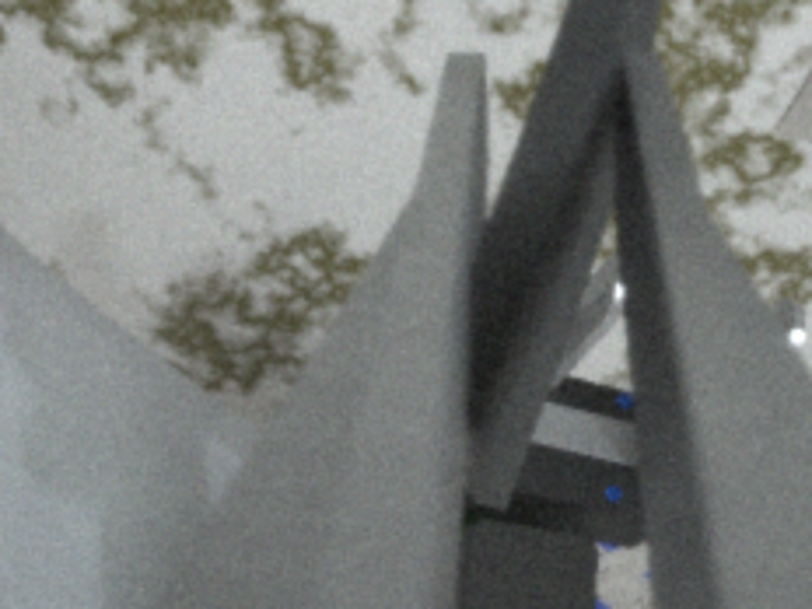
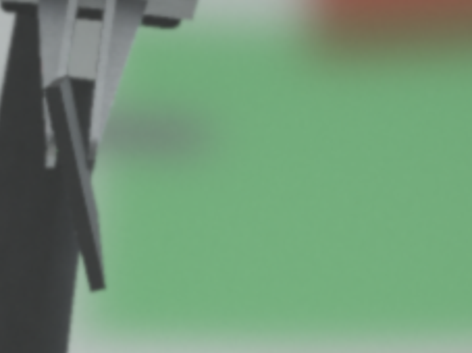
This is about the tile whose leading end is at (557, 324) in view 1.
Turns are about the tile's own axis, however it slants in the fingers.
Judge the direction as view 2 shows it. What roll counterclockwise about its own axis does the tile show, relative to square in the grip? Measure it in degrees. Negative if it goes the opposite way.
18

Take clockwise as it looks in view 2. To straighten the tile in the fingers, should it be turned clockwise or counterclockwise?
clockwise
